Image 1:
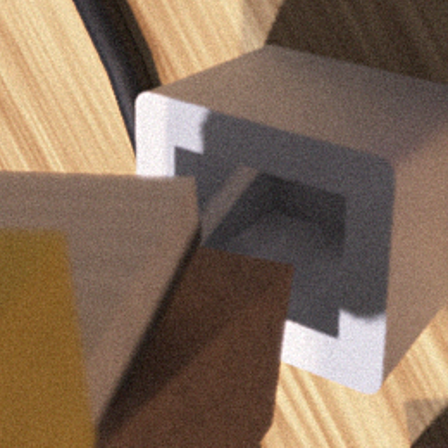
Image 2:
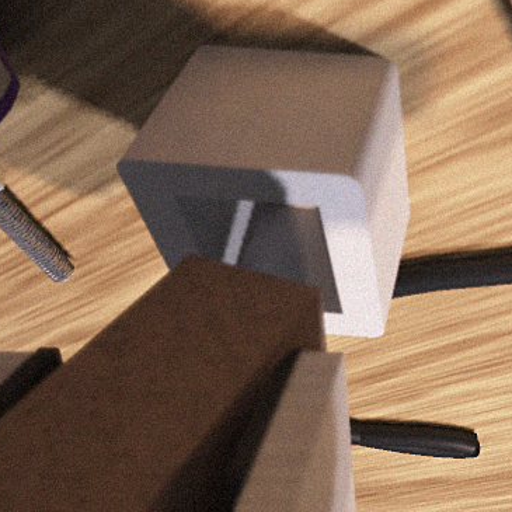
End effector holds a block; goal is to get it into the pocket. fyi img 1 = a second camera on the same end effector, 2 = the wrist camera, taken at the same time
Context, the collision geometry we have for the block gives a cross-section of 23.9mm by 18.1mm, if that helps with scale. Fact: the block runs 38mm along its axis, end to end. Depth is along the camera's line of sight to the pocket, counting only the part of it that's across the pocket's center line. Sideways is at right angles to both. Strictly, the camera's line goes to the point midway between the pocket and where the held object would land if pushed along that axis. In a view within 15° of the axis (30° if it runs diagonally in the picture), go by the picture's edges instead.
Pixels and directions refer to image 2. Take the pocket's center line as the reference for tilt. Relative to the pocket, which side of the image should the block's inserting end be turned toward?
Left
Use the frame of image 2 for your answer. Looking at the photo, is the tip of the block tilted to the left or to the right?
To the right.
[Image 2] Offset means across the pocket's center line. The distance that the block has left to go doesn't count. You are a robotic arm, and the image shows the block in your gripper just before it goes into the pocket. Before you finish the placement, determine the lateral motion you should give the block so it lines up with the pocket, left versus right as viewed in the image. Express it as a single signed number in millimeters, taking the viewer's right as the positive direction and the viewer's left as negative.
-3.9 mm
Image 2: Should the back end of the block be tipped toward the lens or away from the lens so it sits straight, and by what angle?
Away from the lens, 7°
